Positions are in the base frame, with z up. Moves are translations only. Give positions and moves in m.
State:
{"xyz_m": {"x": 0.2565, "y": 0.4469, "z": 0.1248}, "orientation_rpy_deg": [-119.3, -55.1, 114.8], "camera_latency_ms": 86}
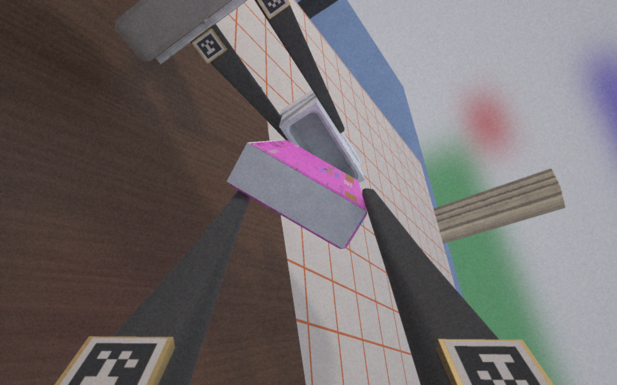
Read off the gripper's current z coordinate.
0.1248

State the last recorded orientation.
[-119.3, -55.1, 114.8]
